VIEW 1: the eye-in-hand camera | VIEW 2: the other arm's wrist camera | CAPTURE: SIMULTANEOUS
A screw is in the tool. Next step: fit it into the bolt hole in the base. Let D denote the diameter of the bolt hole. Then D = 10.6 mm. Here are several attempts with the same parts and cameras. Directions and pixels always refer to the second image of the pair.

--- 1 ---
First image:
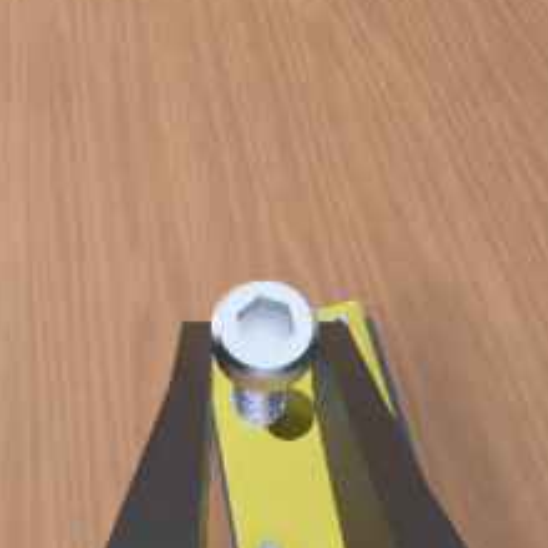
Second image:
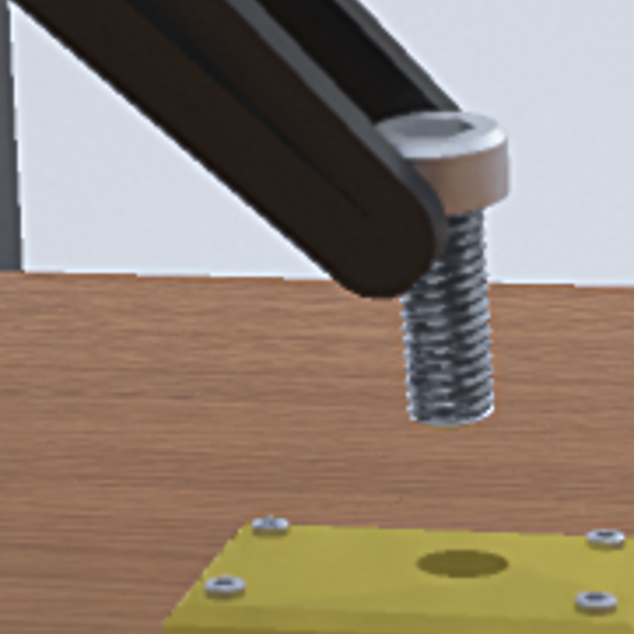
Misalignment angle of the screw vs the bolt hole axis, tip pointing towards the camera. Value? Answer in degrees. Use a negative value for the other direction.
-10
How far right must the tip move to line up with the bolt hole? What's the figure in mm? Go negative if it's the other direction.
1.3
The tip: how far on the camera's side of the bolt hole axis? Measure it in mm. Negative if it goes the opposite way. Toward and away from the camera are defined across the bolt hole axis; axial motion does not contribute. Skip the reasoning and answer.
-4.3
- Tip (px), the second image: (451, 413)
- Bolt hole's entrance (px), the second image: (462, 563)
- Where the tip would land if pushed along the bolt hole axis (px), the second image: (450, 552)

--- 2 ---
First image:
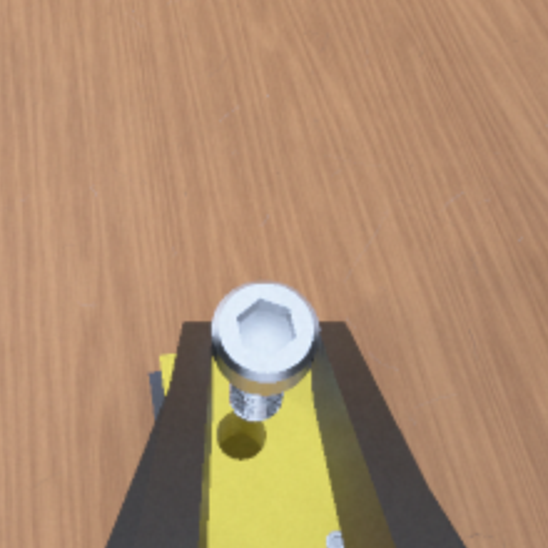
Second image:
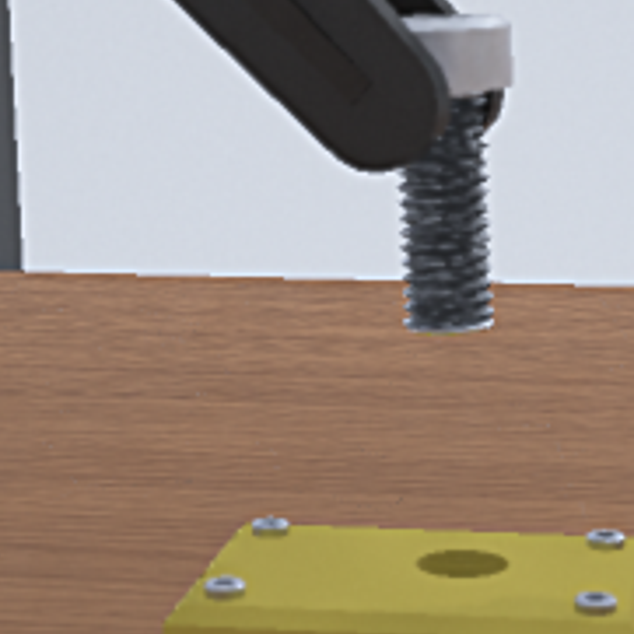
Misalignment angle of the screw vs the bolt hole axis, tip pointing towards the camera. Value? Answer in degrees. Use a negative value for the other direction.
0
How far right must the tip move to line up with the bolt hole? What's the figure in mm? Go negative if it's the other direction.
1.6
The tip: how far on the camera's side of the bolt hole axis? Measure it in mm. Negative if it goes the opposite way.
1.8
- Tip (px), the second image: (449, 327)
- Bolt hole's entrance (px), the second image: (462, 563)
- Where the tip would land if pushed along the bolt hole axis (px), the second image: (448, 568)

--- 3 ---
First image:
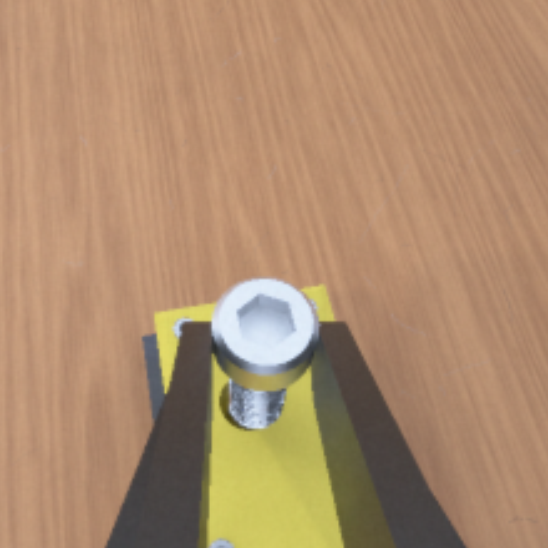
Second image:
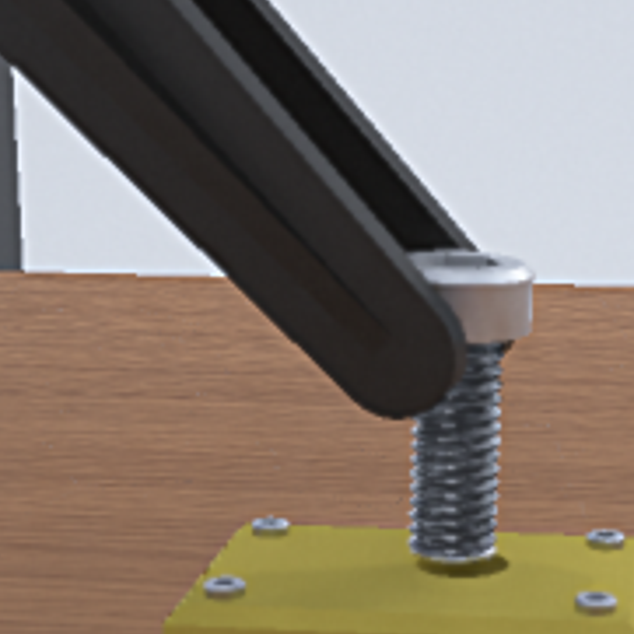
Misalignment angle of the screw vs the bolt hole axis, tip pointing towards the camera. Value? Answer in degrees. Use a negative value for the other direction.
-1
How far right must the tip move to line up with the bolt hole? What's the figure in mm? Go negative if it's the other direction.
1.2
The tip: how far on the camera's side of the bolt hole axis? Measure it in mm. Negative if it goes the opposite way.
1.0
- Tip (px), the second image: (452, 550)
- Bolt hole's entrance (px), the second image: (462, 563)
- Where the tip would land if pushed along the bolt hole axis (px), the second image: (451, 566)

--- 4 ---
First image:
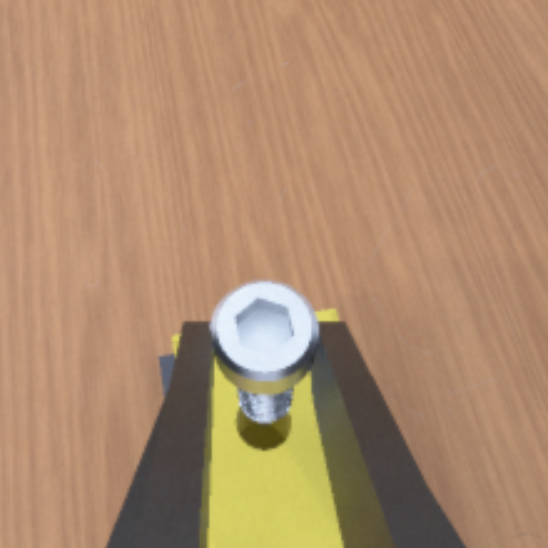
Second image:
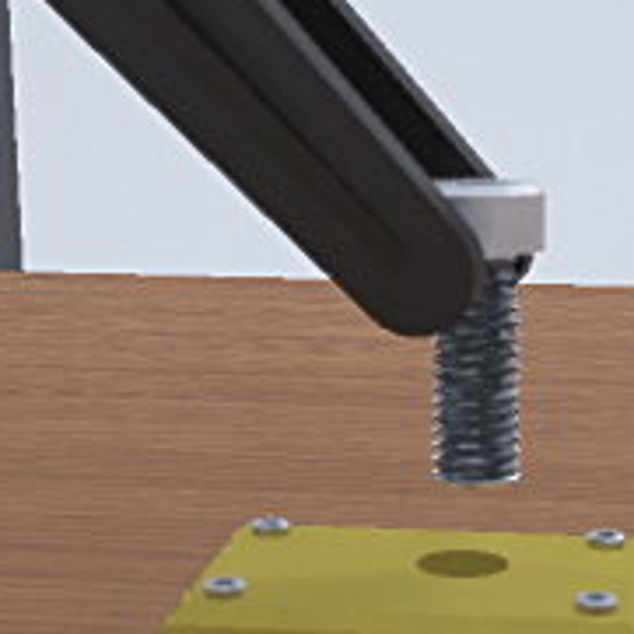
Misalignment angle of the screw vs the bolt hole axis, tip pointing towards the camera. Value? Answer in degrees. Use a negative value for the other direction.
3
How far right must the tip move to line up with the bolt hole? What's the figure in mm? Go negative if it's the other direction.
-1.5
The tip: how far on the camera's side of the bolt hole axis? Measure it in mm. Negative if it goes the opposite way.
0.4
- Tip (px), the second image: (476, 479)
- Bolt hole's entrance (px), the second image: (462, 563)
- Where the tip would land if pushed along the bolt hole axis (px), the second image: (476, 564)

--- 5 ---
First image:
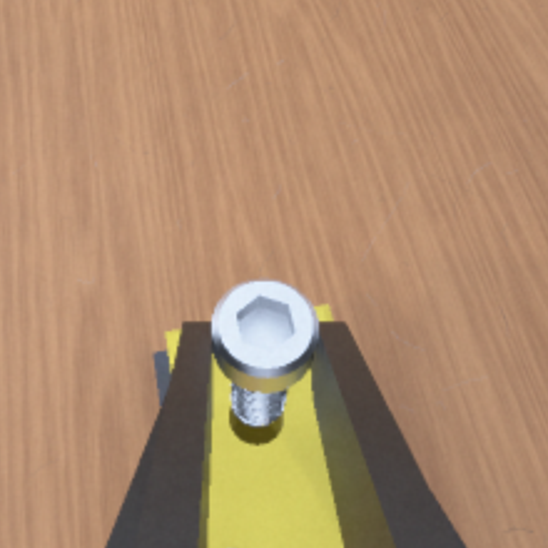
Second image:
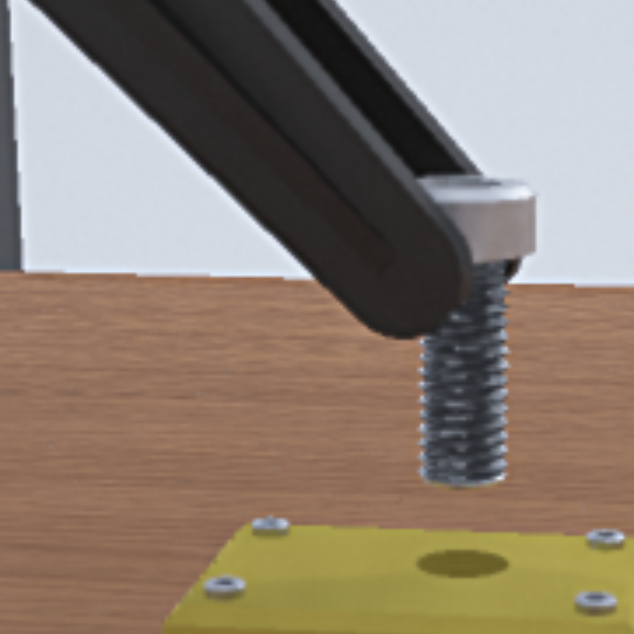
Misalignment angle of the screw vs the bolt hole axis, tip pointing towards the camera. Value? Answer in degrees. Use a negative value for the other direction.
0
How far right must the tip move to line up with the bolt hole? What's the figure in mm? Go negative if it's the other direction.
0.0
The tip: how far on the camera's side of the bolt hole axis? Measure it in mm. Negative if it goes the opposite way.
0.0
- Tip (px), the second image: (462, 478)
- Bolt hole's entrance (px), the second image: (462, 563)
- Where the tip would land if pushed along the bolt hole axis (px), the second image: (462, 563)

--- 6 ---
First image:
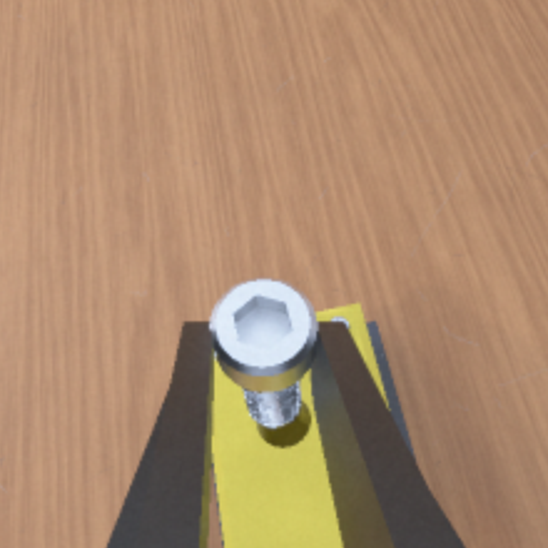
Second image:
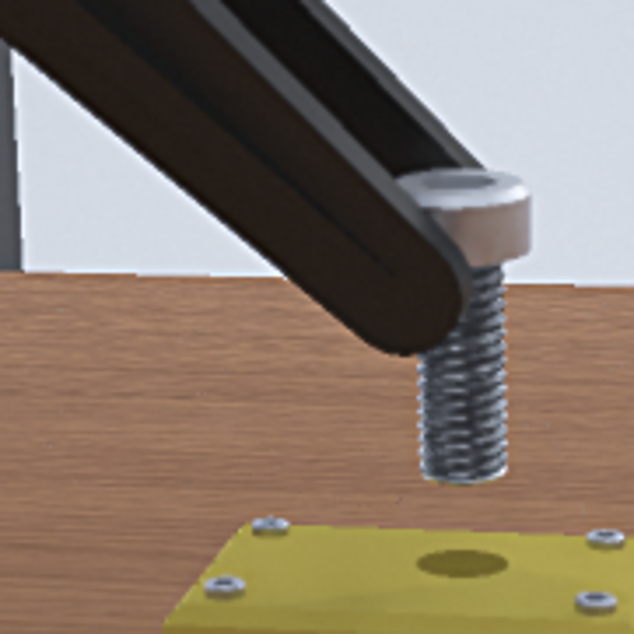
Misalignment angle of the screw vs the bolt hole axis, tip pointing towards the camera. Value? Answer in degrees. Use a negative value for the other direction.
-6
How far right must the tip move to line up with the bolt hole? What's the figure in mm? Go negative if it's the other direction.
-0.1
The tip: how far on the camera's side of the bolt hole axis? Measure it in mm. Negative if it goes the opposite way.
-0.2
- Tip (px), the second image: (463, 472)
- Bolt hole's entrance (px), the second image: (462, 563)
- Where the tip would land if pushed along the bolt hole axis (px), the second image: (463, 562)
